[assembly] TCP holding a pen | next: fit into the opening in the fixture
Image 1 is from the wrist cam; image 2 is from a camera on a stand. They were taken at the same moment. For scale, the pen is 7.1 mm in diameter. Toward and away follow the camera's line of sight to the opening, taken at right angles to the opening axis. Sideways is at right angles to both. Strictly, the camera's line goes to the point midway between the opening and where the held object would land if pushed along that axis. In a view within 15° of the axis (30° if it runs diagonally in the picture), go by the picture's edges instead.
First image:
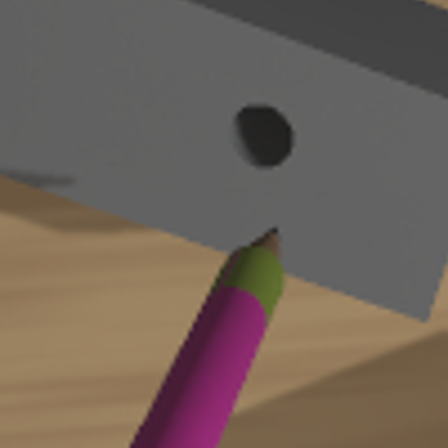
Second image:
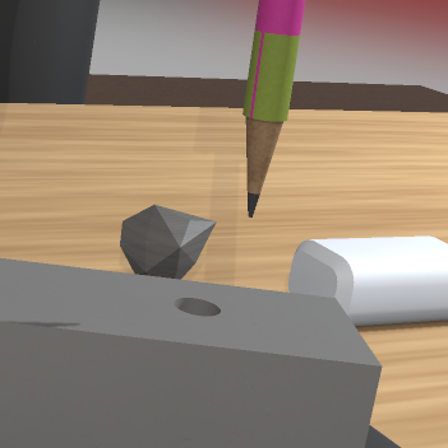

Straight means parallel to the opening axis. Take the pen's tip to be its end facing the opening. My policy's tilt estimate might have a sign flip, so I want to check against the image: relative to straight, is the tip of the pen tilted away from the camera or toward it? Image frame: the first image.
The tip is tilted away from the camera.
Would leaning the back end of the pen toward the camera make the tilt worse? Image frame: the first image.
Yes
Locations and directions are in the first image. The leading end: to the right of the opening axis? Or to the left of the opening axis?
Right
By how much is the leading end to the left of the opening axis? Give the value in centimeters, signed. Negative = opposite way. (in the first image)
-0.56
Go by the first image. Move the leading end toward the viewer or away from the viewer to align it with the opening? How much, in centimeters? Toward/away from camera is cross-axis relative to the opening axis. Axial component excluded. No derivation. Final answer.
Toward, 0.35 cm
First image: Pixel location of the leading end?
(275, 229)
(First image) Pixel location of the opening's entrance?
(261, 136)
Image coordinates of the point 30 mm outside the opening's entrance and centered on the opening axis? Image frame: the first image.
(227, 217)
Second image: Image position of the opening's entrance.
(197, 306)
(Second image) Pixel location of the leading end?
(250, 216)
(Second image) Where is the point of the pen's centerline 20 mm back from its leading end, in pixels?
(267, 98)
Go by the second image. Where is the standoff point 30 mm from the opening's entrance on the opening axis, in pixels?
(226, 138)
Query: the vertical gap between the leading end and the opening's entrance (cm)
1.83 cm
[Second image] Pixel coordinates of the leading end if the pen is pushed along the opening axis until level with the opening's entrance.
(231, 319)
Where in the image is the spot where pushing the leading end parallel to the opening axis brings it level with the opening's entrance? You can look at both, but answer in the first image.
(293, 180)
